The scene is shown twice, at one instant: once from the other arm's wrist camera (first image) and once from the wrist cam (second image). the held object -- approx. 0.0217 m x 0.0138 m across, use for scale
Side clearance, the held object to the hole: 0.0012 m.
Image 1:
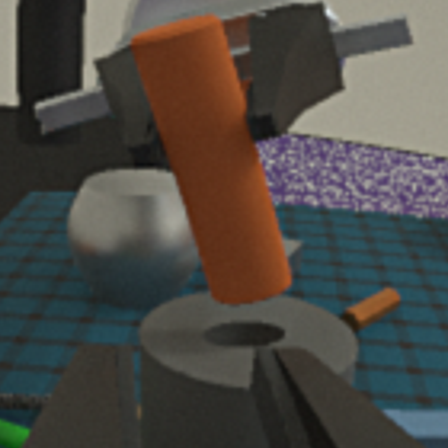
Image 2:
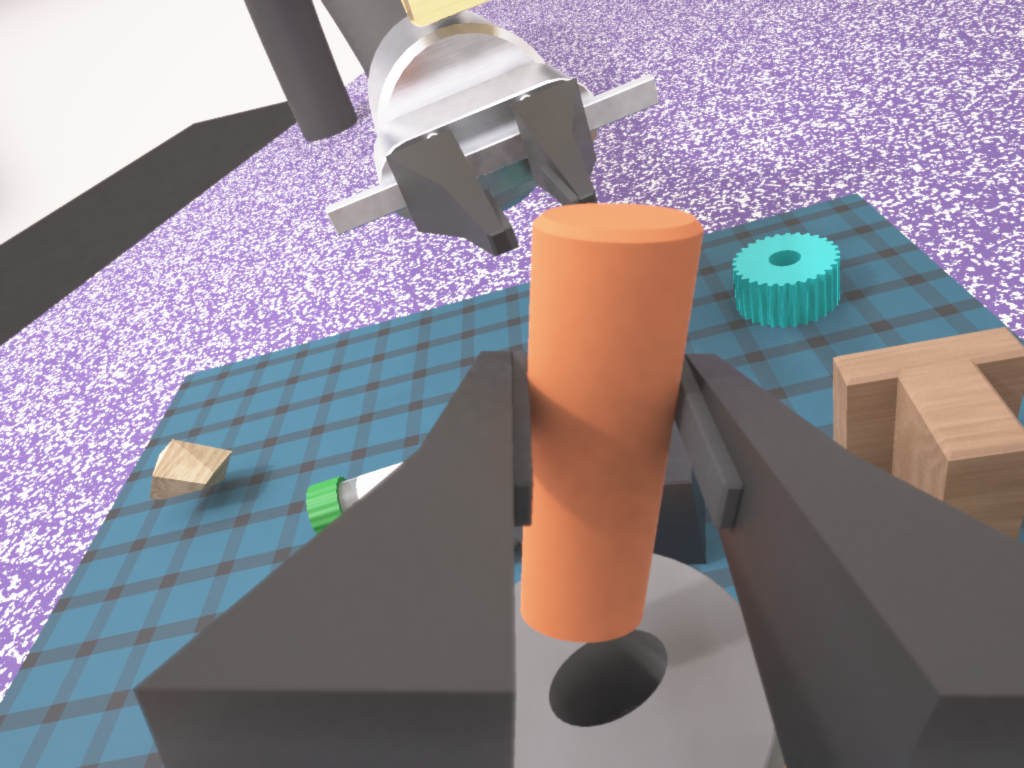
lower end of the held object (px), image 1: (252, 292)
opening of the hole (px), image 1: (244, 334)
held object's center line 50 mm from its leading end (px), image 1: (200, 114)
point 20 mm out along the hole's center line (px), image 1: (248, 266)
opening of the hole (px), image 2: (608, 675)
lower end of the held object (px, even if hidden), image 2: (581, 615)
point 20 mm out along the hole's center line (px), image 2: (584, 614)
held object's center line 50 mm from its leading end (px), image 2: (604, 370)
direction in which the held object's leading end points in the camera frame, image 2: [-0.01, 0.86, 0.50]
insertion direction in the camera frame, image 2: [0.28, 0.76, 0.59]
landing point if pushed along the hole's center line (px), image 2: (597, 657)
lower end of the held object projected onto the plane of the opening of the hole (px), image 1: (249, 340)
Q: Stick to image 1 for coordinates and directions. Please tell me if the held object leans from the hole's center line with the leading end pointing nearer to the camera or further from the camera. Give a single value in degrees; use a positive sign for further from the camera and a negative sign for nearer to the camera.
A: 7
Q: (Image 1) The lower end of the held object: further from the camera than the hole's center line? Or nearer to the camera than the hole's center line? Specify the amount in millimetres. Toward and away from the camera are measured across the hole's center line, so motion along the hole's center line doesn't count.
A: nearer, 4.0 mm
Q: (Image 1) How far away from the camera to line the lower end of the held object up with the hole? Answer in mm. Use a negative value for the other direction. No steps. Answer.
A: 4.0
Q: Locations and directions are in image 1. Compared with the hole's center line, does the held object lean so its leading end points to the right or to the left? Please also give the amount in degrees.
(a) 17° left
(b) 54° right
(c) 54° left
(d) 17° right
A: d
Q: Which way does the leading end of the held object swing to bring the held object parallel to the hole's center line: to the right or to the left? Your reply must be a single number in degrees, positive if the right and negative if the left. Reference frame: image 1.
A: -17
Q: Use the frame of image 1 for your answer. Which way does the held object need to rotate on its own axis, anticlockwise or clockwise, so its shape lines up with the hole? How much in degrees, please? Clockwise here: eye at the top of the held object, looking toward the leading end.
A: anticlockwise, 23°
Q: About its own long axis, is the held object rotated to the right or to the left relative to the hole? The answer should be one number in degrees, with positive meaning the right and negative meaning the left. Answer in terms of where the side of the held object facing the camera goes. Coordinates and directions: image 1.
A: -23
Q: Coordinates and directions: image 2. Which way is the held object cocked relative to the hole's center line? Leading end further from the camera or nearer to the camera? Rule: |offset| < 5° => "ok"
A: ok
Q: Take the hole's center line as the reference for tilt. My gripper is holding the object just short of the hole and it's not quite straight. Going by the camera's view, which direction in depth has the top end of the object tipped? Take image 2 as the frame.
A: Away from the camera
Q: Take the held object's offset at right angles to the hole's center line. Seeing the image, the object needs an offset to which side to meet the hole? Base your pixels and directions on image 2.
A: The right
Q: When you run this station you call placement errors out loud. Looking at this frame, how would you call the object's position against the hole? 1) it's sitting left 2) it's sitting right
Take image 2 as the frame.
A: 1
